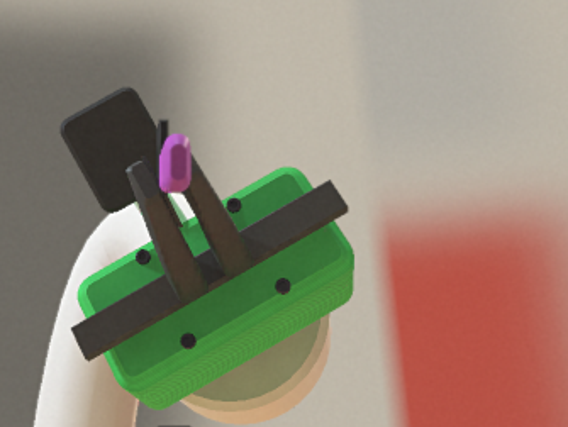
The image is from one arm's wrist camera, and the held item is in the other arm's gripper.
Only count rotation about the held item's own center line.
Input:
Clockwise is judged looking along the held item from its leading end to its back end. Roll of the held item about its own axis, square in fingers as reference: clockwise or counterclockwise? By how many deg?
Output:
clockwise, 30°
